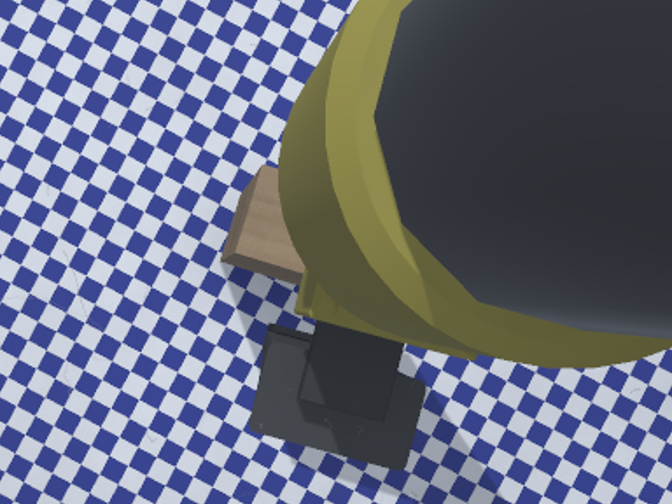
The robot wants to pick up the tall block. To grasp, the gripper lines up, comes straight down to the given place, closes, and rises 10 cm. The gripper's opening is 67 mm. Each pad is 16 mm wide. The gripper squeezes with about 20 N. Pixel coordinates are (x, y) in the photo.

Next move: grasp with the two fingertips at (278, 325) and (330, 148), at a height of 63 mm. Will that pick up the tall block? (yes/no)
yes
